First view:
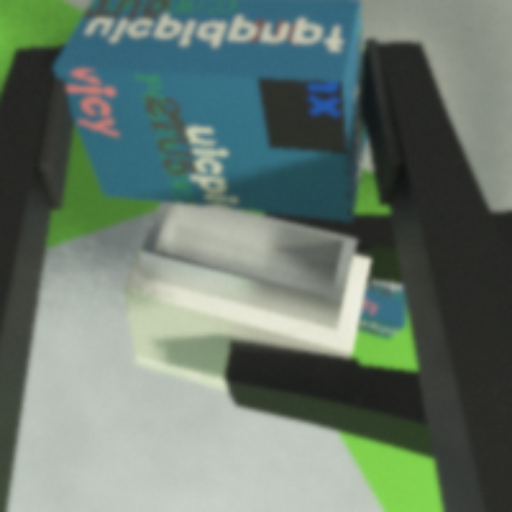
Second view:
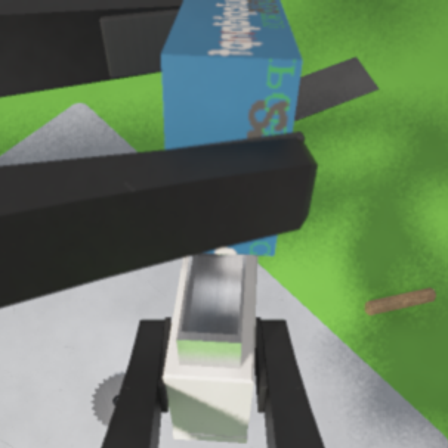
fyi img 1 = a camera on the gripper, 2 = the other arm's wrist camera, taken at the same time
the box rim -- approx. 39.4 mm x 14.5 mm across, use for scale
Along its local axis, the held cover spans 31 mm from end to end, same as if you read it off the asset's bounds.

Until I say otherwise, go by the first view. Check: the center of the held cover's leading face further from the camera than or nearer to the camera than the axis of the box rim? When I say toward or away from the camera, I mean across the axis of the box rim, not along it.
further

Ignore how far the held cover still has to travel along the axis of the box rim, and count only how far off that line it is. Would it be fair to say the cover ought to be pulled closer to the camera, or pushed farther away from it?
pulled

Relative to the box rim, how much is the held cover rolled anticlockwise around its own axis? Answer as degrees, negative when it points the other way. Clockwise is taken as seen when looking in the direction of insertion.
3

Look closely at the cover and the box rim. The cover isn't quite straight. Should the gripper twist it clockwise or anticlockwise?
clockwise

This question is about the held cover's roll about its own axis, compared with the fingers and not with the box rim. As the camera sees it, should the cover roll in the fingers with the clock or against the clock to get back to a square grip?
against the clock

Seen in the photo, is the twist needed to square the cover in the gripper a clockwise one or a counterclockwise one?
It's a counterclockwise twist.

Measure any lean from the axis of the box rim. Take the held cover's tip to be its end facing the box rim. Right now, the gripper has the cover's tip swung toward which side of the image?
Right

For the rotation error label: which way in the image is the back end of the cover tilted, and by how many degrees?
Left, 9°

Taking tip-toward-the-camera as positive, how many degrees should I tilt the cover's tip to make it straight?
-4 degrees

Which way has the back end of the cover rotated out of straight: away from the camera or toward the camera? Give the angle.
Away from the camera, 4°
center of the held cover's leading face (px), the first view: (235, 167)
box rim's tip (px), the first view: (248, 245)
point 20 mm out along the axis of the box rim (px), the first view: (251, 182)
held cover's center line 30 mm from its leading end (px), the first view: (206, 36)
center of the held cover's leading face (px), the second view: (224, 196)
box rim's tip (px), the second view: (215, 277)
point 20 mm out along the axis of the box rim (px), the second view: (214, 210)
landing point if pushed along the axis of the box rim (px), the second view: (223, 268)
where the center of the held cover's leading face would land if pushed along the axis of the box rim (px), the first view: (234, 233)

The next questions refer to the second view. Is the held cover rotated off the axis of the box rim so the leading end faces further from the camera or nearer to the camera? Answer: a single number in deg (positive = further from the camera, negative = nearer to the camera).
-9

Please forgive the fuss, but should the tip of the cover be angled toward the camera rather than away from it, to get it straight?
No
